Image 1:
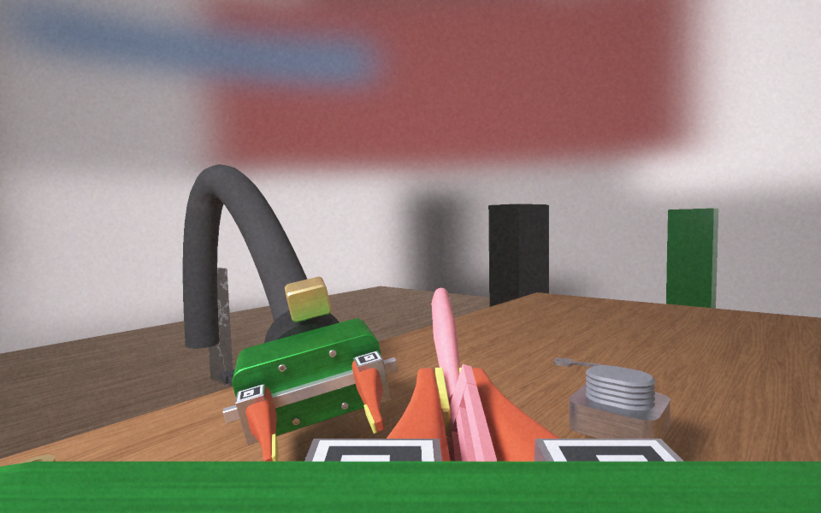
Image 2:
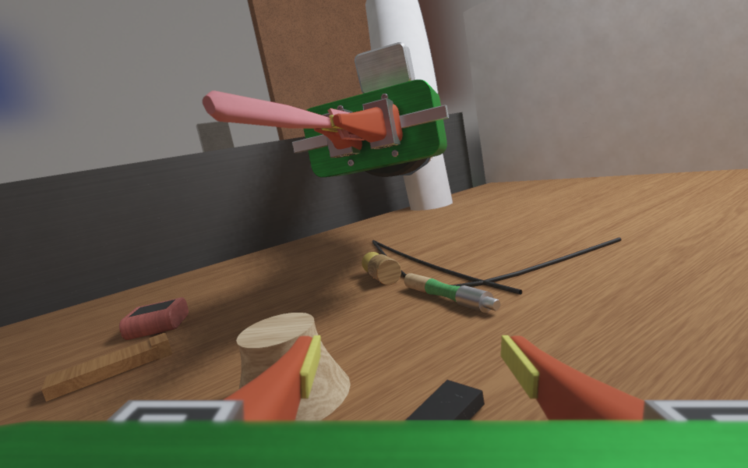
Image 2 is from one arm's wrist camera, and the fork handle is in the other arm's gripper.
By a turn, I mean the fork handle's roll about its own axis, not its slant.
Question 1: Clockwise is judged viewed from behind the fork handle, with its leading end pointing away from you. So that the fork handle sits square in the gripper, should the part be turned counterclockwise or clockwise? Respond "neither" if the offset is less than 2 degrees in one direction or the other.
Counterclockwise

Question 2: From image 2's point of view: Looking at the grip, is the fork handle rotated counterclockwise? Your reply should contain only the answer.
Yes

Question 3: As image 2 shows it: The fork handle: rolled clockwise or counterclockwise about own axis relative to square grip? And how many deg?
Counterclockwise, 16 degrees

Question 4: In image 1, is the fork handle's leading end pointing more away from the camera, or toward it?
Away
